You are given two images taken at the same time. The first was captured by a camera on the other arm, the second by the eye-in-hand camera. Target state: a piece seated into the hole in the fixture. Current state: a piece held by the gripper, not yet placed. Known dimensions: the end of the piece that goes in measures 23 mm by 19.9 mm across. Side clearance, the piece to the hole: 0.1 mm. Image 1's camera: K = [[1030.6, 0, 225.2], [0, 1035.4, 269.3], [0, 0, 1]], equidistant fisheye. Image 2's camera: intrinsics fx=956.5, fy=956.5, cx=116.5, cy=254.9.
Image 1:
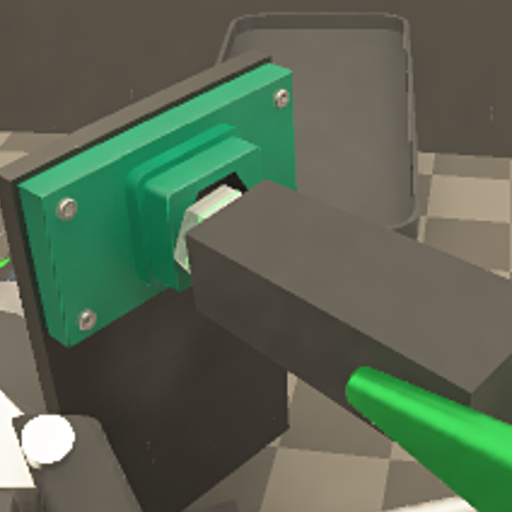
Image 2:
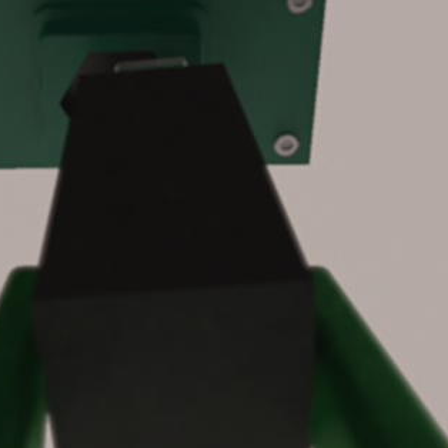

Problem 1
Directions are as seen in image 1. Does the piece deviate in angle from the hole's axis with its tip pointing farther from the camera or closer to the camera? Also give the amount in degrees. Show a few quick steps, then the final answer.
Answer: If it were straight, the piece would be seen about 51° from end-on
It's seen about 52° from end-on
Its back end leans 52 - 51 = 1° farther from the camera, so its tip points closer to the camera
Final answer: closer, 1 deg
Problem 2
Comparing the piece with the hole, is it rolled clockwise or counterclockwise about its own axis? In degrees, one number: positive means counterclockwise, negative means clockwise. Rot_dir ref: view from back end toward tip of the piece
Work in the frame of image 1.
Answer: 4
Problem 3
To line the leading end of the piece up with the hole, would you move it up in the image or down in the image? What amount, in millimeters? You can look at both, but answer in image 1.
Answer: up, 3.8 mm
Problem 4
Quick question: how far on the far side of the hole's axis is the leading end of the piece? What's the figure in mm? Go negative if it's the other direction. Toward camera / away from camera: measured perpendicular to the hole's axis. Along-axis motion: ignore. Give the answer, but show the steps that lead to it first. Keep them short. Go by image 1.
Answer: Image 1: tip at (208, 232), hole at (220, 219)
Image 2: tip at (153, 110), hole at (121, 103)
Let g be the gap along the axis, d the offset away from image 1's camera, and s the offset downward in image 1
s ≈ 3.8 mm
In image 1 it looks -1.1 mm out along the axis: 0.77 g + 0.63 d - 0.01 s = -1.1
In image 2 it looks 1.3 mm out along the axis: 0.39 g - 0.63 d - 0.67 s = 1.3
Solving: g = 2.4 mm, d = -4.6 mm
Final answer: -4.6
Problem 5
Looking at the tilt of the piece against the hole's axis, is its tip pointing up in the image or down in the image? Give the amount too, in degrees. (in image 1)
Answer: up, 1 deg
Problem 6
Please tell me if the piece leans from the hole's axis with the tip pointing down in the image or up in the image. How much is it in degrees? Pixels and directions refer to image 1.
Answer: up, 1 deg
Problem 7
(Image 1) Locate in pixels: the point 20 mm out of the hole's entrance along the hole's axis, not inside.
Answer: (283, 249)
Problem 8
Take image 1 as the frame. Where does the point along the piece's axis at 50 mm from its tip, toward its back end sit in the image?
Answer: (383, 325)
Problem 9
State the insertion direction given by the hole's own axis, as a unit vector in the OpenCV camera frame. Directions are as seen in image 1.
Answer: [-0.70, -0.36, 0.61]
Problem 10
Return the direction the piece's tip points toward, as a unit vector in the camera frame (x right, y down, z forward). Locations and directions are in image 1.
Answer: [-0.70, -0.39, 0.59]
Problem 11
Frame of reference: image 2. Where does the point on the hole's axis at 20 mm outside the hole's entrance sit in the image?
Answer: (121, 150)
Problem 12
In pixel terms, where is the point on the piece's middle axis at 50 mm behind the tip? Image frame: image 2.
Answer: (165, 246)
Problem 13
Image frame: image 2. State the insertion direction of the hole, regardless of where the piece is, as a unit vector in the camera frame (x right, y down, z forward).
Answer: [0.00, -0.53, 0.85]
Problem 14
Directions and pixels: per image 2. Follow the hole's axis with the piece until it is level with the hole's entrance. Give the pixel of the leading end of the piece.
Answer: (153, 105)
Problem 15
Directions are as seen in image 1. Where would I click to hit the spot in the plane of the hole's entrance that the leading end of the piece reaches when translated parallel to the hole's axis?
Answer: (201, 228)
